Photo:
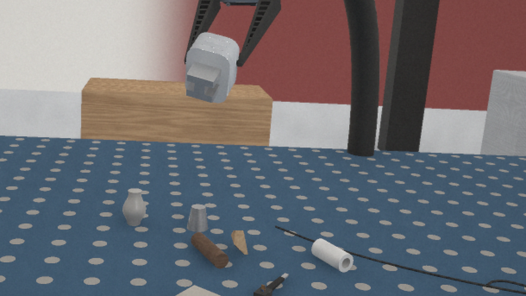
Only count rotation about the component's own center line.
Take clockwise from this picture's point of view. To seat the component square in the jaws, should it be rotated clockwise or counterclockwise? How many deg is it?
12° counterclockwise
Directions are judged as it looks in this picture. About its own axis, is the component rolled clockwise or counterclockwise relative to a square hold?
Clockwise
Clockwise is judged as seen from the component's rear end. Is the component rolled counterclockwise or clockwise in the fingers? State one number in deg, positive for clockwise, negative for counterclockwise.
-12
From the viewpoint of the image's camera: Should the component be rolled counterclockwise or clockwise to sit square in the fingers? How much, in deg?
12° counterclockwise
